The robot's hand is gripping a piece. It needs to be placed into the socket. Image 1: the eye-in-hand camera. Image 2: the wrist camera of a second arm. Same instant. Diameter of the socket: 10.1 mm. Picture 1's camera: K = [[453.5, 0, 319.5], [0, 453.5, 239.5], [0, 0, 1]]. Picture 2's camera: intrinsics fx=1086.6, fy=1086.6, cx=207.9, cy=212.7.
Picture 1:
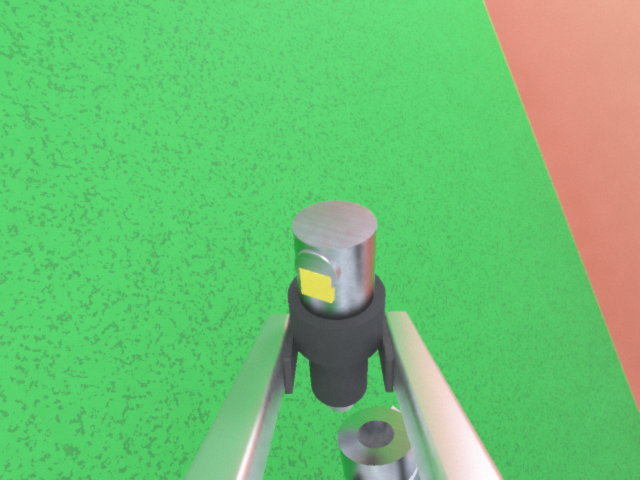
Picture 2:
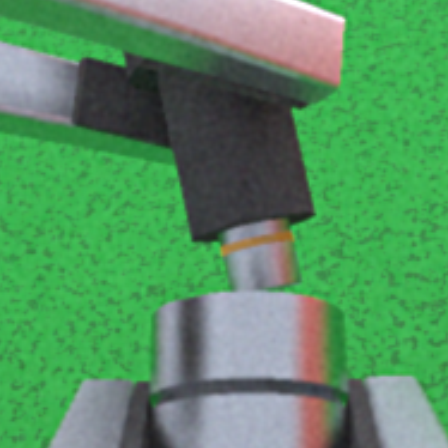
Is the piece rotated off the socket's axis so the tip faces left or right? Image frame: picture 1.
Left
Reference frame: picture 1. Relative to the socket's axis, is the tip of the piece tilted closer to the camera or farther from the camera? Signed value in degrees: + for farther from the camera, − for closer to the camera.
16.7
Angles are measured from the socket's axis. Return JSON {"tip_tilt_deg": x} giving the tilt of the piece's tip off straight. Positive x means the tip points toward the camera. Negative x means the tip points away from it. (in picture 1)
{"tip_tilt_deg": -16.7}
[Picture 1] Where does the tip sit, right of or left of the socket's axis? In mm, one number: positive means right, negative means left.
-8.3
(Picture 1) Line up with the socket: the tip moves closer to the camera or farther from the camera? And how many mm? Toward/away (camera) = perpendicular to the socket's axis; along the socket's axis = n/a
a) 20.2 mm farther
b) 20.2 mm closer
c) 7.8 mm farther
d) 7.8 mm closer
d
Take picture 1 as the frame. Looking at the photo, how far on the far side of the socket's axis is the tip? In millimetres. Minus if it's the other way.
7.8
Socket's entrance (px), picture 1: x=375, y=433
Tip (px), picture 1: x=339, y=398
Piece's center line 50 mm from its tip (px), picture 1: x=335, y=262
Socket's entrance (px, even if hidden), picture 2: x=247, y=320
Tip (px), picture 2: x=267, y=290
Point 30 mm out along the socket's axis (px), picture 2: x=243, y=74
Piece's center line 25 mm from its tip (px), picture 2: x=223, y=91
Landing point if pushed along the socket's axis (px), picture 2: x=268, y=346
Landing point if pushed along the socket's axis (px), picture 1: x=342, y=418
